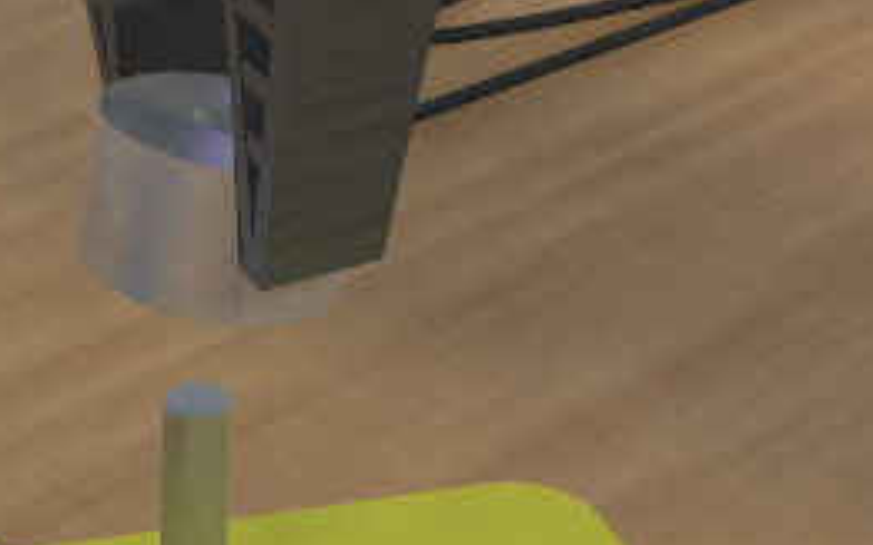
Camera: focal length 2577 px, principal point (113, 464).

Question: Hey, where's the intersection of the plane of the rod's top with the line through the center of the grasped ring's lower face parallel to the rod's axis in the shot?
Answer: (205, 377)
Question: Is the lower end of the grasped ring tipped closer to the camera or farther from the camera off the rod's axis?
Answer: closer
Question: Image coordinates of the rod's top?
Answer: (196, 399)
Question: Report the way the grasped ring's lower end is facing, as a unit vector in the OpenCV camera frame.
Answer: [-0.16, 0.88, 0.46]
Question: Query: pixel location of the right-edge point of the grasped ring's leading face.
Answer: (340, 290)
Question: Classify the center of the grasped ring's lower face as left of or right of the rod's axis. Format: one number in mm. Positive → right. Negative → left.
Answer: 1
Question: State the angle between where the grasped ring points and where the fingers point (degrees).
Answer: 14
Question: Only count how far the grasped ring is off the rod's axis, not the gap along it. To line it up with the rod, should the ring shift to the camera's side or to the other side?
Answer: the camera's side
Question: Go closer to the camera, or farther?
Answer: Closer.
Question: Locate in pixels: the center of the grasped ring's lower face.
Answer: (207, 268)
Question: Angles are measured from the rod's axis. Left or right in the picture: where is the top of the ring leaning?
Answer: Right
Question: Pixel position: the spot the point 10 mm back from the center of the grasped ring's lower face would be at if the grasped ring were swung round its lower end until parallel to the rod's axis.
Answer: (210, 168)
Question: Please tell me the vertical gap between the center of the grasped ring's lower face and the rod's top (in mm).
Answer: 11
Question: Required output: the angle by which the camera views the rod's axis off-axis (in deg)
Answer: 59
